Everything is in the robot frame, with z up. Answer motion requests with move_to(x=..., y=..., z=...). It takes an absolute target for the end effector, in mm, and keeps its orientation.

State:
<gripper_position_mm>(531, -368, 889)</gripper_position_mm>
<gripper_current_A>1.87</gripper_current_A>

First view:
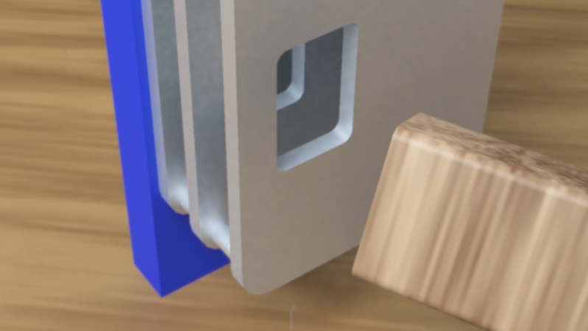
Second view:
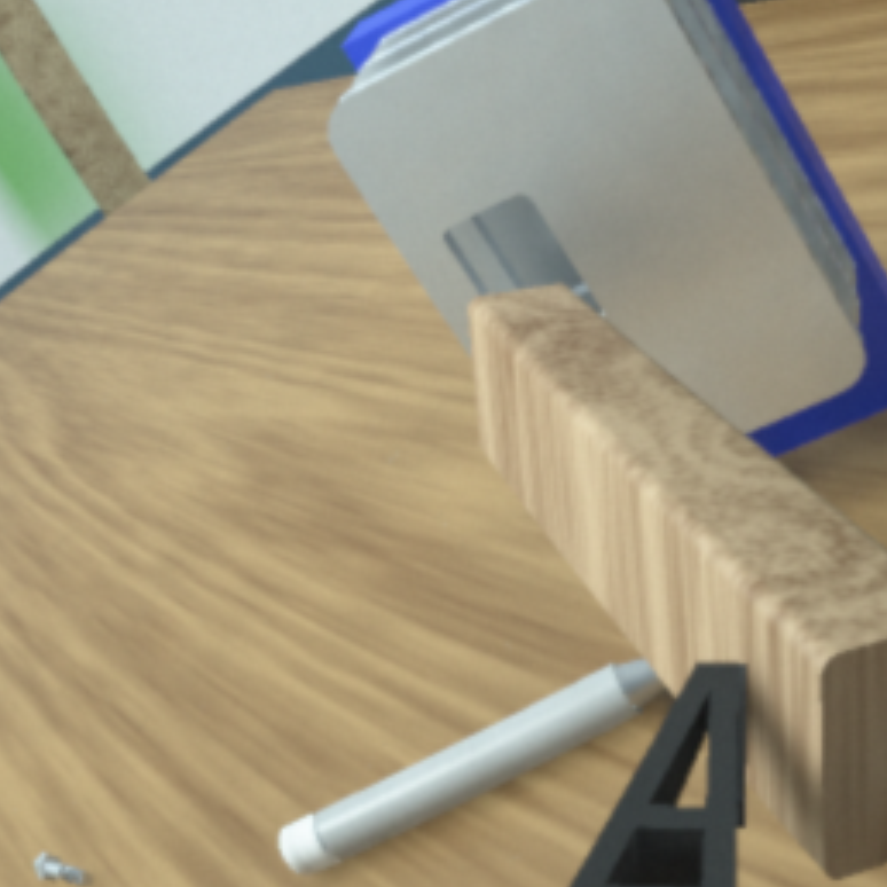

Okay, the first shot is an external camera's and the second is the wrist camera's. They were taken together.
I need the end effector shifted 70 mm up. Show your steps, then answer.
Now at (531, -368, 889)
Move by (0, 0, 70)
x: 531 + 0 = 531
y: -368 + 0 = -368
z: 889 + 70 = 959
Answer: move_to(x=531, y=-368, z=959)
